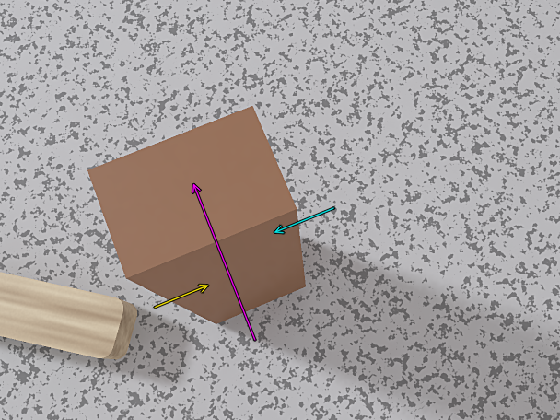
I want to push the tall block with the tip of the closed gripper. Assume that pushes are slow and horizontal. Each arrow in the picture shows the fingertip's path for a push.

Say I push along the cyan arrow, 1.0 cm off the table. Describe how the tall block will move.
It slides, and turns counterclockwise by about 15° (seen from above).
